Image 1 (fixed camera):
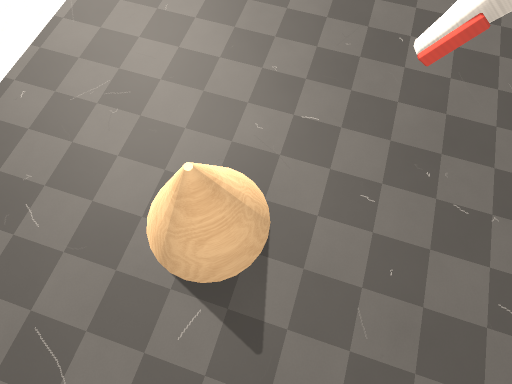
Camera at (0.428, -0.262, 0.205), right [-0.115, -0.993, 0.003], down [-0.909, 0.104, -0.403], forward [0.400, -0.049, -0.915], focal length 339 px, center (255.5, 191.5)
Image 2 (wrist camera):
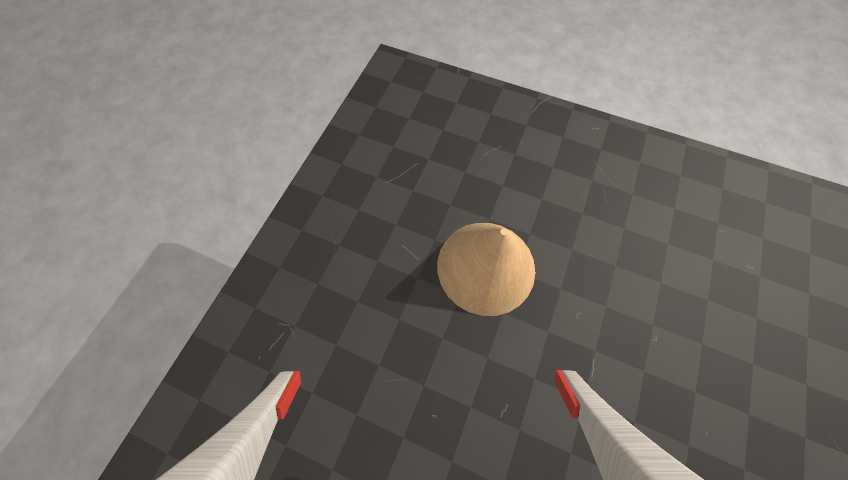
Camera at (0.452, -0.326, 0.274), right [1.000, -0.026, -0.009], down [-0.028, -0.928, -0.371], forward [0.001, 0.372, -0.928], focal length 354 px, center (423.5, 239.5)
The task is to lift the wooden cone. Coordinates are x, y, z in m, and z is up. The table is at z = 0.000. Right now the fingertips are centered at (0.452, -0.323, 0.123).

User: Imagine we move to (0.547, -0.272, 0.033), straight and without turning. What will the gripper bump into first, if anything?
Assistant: Nothing

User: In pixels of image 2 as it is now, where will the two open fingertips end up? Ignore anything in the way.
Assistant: (489, 294) and (636, 293)

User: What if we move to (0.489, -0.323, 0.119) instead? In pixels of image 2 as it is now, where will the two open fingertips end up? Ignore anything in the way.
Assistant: (392, 373) and (641, 373)

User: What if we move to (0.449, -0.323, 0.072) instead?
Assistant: (326, 377) and (517, 377)

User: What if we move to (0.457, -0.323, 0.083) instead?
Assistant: (336, 377) and (537, 376)

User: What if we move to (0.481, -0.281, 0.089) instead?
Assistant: (385, 289) and (575, 288)
